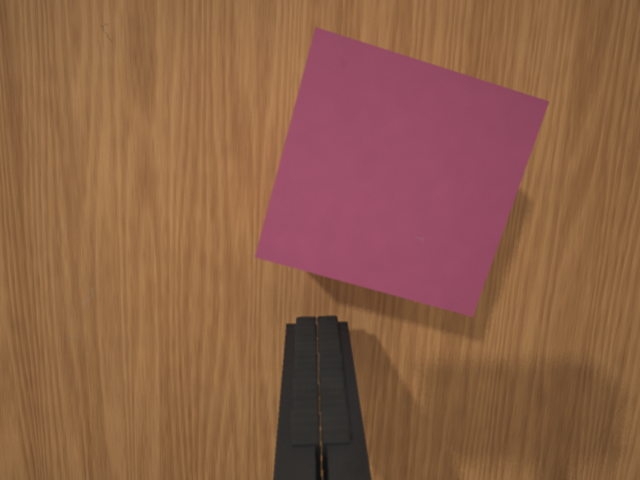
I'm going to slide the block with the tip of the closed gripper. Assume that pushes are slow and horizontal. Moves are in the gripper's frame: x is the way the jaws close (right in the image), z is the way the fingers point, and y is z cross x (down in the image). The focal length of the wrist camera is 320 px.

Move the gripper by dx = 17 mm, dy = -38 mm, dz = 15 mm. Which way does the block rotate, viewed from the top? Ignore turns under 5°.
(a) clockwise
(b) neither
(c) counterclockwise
b
